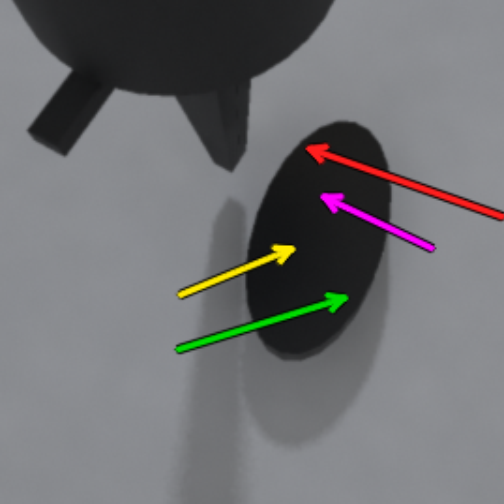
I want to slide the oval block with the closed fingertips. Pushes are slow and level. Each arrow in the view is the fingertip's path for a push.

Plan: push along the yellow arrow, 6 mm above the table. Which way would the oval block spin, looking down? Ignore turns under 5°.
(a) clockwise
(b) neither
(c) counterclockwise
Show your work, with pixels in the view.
The push goes from (180, 294) to (291, 249).
In the view, it goes mostly right.
The center of mass is at (319, 237).
The push's line passes through the center of mass.
Pushing right, through the center of mass, slides it with almost no turn.
Answer: b
